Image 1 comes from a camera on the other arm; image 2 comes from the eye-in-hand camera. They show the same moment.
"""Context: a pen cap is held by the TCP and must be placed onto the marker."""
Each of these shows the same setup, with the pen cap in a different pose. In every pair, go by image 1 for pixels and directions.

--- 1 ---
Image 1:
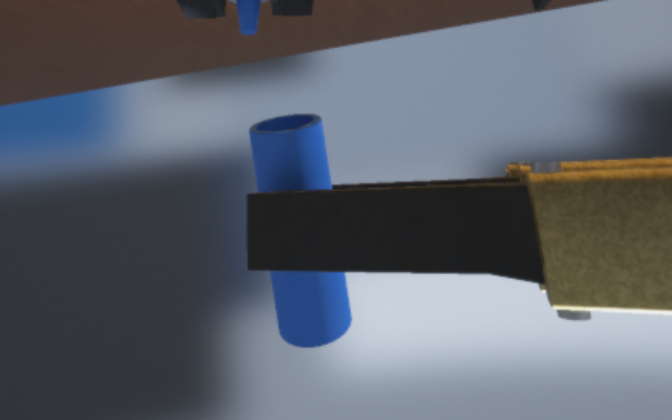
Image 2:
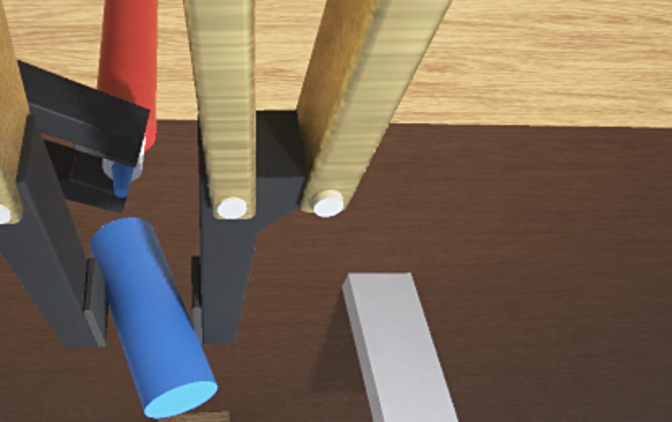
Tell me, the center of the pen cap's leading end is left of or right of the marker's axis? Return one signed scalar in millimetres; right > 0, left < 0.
8.5
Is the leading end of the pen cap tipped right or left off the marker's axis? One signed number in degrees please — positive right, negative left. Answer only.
-7

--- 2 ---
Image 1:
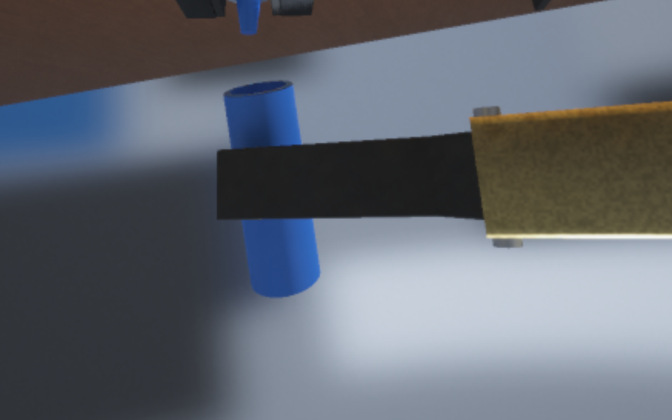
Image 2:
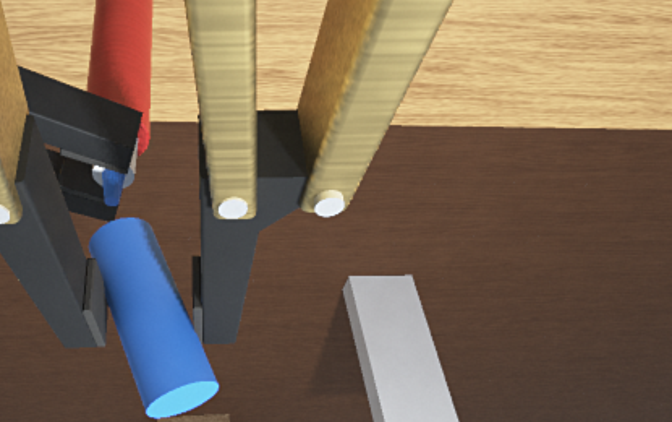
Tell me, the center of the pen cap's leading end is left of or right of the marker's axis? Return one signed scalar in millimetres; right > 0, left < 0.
2.1
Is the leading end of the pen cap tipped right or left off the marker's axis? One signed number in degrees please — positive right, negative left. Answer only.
-8

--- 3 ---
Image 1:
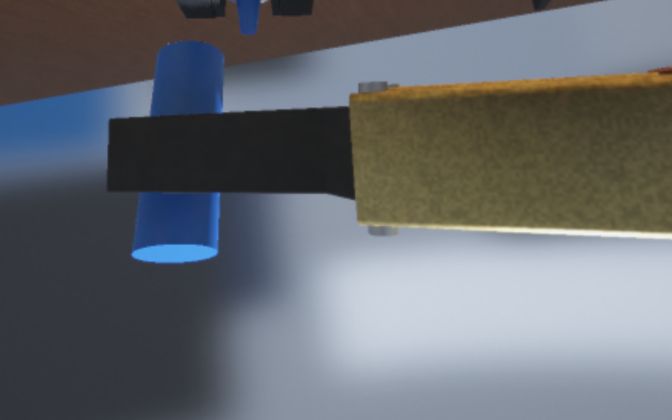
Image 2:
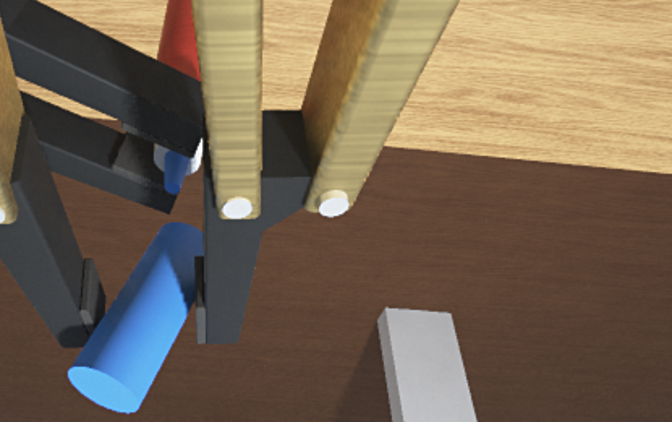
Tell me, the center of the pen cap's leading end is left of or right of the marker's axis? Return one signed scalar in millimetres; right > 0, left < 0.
-15.0
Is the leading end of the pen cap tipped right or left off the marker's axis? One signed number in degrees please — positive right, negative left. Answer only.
2

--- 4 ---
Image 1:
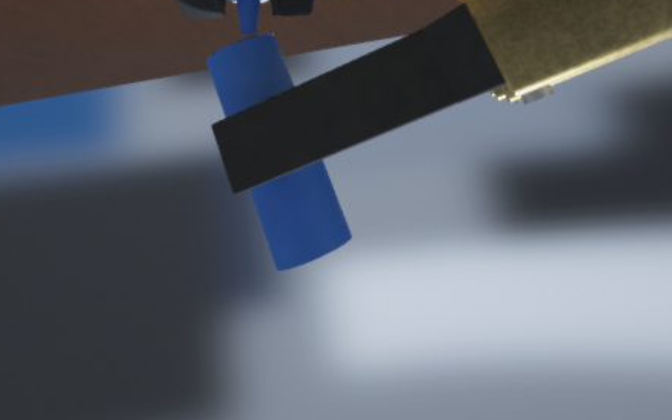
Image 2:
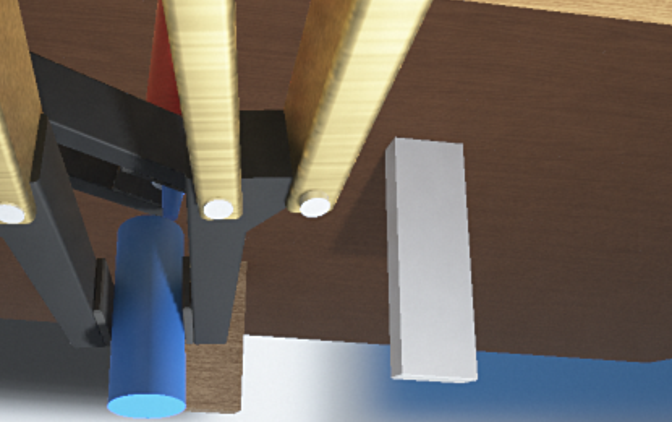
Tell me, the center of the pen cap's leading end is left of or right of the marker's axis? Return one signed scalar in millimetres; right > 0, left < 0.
-1.9
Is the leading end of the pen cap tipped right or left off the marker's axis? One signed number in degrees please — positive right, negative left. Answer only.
-19

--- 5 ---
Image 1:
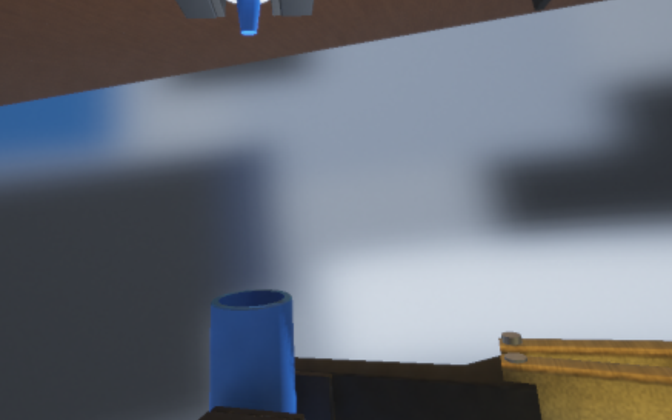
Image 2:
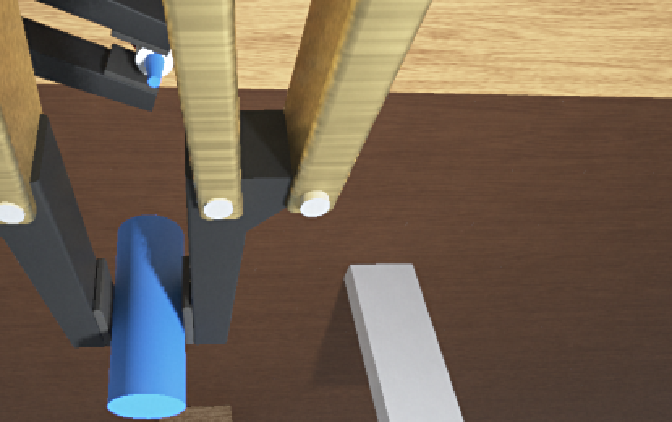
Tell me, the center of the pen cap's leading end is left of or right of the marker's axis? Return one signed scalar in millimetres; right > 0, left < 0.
0.0
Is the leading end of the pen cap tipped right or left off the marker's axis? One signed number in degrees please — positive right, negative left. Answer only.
0

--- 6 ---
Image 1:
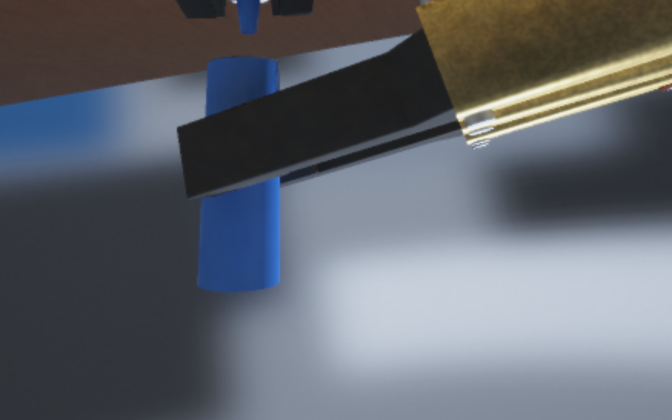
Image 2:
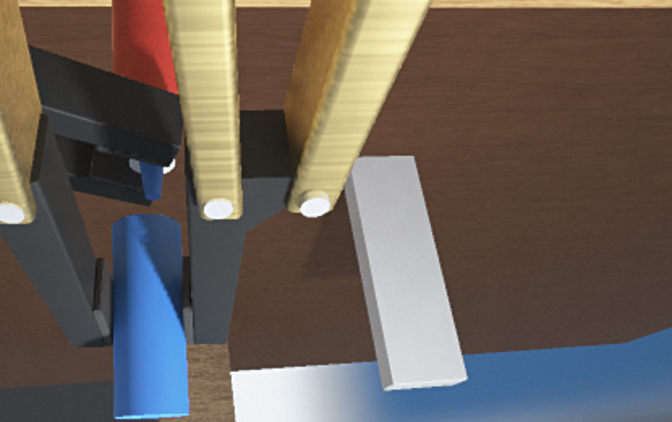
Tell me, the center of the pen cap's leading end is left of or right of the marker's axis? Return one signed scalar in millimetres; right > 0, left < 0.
-1.3
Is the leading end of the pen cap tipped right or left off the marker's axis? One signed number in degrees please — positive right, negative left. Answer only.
2
